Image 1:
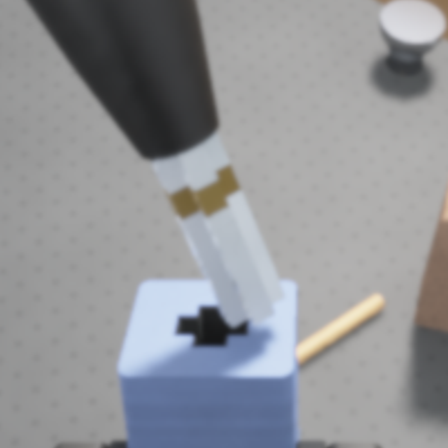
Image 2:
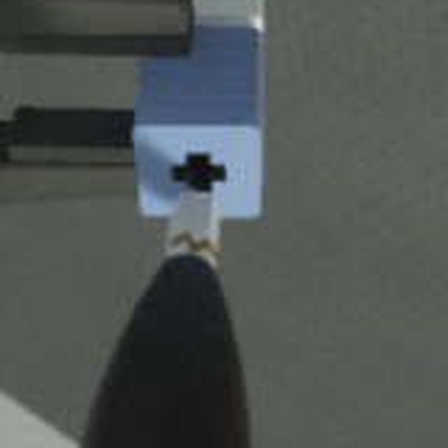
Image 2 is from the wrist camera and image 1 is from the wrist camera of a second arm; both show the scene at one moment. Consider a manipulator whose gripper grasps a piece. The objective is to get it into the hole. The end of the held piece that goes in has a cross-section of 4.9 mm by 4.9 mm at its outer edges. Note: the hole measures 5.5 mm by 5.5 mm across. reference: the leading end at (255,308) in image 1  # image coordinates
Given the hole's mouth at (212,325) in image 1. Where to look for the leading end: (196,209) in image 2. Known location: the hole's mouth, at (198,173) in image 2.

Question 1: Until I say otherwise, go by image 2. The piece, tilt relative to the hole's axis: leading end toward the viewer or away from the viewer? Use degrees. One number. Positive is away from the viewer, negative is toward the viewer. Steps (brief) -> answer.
If it were straight, the piece would be seen about 45° from end-on
It's seen about 27° from end-on
Its back end leans 45 - 27 = 18° toward the viewer, so its leading end points away from the viewer
Answer: +18

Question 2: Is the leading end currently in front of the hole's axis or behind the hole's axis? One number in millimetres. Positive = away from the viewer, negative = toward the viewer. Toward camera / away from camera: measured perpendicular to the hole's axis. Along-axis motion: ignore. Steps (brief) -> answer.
Image 2: leading end at (196,209), hole at (198,173)
Image 1: leading end at (255,308), hole at (212,325)
Let g be the gap along the axis, d the offset away from image 2's camera, and s the offset to the right in image 2
s ≈ -0.1 mm
In image 2 it looks 3.8 mm out along the axis: 0.69 g + 0.72 d = 3.8
In image 1 it looks 3.4 mm across the axis (right is positive): 0.98 d + 0.21 s = 3.4
Solving: g = 1.9 mm, d = 3.5 mm
Answer: +3.5

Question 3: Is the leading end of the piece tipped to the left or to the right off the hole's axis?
right

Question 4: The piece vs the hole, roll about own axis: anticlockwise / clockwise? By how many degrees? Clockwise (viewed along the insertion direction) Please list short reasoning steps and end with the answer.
Across its leading end, its midline runs from (175,217) to (216,200)
Matched to the hole, that would run from (173,208) to (218,209)
So it's rolled about 25° anticlockwise
Answer: anticlockwise, 25 degrees
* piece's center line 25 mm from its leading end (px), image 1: (123,10)
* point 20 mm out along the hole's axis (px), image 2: (191,317)
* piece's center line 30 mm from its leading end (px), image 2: (177,363)
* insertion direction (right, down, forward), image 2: [-0.01, -0.79, 0.62]
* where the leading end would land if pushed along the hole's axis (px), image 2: (196,196)
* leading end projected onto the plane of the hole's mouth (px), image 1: (256,328)

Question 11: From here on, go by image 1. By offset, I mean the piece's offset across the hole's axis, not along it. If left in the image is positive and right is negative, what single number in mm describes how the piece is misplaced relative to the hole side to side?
-3.4 mm

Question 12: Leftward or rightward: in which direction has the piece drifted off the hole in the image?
Rightward
